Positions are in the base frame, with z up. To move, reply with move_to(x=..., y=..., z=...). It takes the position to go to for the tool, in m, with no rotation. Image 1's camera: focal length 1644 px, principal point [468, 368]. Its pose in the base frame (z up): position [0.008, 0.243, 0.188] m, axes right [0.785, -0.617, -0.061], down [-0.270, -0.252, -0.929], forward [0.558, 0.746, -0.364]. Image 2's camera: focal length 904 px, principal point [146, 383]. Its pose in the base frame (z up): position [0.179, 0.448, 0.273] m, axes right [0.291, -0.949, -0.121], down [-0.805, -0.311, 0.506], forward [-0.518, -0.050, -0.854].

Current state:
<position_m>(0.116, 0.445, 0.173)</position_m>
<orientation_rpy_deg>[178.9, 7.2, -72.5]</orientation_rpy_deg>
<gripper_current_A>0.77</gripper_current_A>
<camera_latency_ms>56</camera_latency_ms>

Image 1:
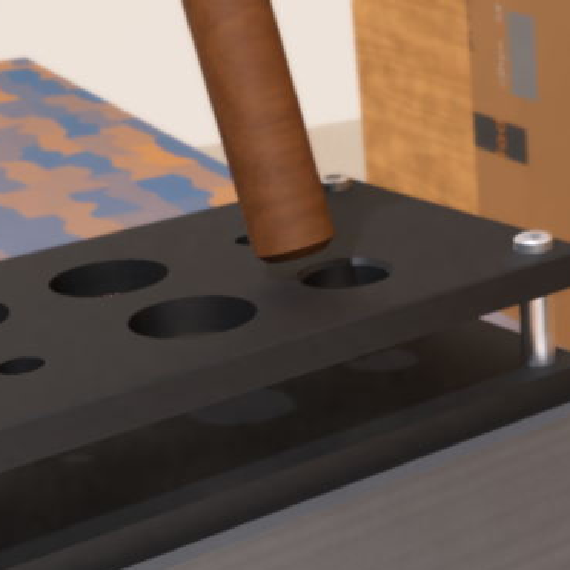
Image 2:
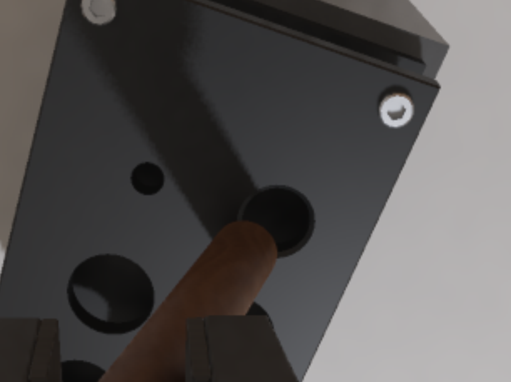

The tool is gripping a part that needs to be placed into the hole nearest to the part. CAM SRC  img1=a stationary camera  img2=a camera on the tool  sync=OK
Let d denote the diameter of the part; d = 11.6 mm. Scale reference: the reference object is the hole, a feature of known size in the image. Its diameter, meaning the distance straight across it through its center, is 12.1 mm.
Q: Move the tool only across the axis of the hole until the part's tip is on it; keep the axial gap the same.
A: move_to(x=0.121, y=0.442, z=0.173)
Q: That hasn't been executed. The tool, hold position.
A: move_to(x=0.116, y=0.445, z=0.173)
